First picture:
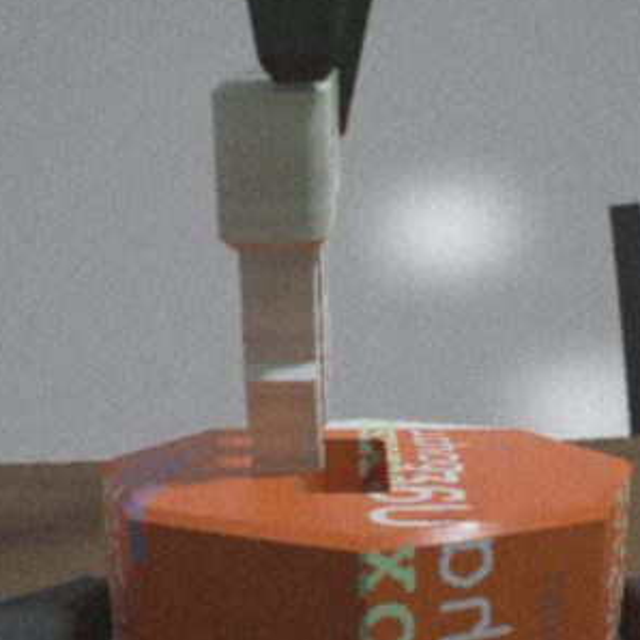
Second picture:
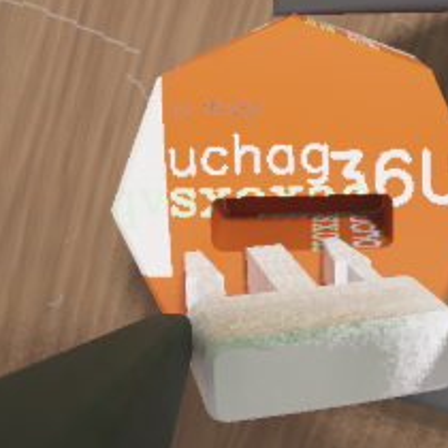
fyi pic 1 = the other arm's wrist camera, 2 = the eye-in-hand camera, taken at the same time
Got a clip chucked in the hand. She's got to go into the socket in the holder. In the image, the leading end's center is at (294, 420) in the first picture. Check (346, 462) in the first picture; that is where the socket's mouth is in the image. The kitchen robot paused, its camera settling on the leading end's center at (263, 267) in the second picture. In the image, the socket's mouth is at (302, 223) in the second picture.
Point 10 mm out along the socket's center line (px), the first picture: (346, 366)
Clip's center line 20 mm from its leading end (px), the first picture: (287, 242)
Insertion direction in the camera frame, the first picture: [0.00, 0.99, 0.11]
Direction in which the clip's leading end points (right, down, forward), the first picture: [0.01, 0.92, 0.38]
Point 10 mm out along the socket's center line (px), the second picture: (301, 242)
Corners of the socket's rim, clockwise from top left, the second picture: (209, 197), (393, 192), (394, 247), (212, 252)
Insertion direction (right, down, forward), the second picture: [0.02, -0.12, 0.99]
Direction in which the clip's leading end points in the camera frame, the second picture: [-0.26, -0.11, 0.96]
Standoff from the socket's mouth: 3 mm
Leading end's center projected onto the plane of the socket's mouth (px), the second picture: (265, 260)
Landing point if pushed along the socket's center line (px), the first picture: (295, 451)
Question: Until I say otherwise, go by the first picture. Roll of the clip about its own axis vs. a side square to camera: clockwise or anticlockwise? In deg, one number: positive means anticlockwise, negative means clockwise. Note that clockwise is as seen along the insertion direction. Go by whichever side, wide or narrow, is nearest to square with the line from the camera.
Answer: -5
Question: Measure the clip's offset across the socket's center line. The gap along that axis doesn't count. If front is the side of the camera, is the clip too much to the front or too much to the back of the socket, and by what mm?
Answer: Too much to the back, 6 mm.
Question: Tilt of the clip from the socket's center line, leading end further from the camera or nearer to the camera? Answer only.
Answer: Further
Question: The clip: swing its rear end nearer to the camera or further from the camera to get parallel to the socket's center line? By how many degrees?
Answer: 16° further
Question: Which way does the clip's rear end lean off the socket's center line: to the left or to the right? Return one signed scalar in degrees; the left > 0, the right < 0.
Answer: 1
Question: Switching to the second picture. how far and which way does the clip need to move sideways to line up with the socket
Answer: 5 mm right
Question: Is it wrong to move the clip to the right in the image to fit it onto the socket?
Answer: No
